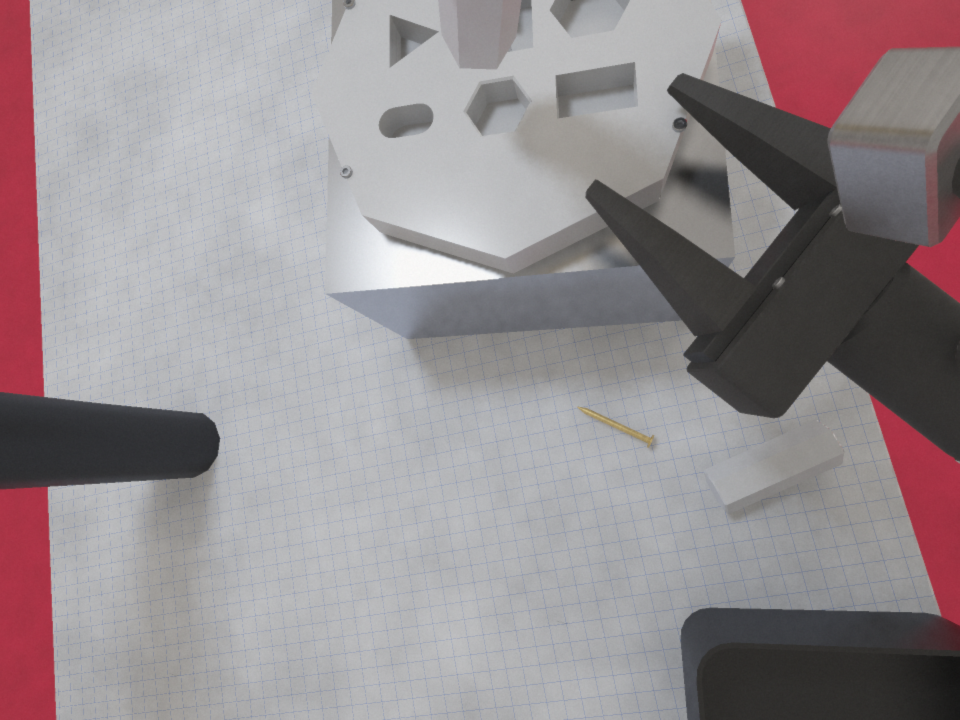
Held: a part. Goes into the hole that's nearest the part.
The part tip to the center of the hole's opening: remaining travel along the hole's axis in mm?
44 mm
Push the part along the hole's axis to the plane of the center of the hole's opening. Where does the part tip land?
(500, 107)
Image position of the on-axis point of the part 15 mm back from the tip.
(479, 12)
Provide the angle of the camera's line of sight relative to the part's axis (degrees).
29.0
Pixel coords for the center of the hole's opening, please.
(497, 106)
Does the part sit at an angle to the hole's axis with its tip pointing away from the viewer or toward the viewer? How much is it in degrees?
14.1° away
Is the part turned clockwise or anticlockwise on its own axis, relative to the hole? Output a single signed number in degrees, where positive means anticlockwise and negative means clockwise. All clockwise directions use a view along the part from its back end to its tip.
-3.6
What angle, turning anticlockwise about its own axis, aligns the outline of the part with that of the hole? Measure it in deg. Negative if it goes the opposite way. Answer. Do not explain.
3.6
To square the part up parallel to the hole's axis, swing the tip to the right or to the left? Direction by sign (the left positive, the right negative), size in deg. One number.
-10.2
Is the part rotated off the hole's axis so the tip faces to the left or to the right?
left
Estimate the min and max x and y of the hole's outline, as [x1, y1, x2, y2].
[467, 78, 527, 134]
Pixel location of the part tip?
(478, 37)
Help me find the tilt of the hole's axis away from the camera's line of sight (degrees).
35.5
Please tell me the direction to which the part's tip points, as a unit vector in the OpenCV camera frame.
[-0.02, -0.04, 1.00]
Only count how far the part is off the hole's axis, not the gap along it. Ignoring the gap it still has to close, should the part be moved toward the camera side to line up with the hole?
No
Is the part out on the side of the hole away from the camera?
No
